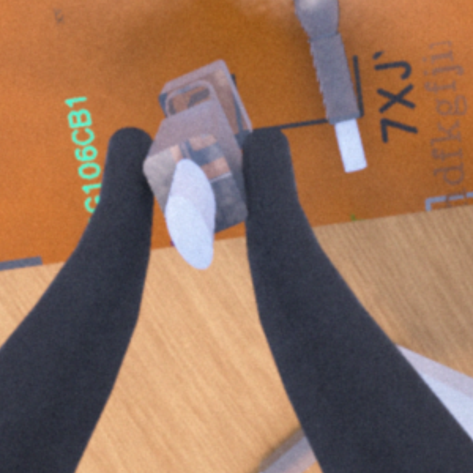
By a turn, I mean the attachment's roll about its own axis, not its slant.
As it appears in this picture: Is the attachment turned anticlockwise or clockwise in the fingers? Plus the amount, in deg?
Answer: 24 degrees anticlockwise
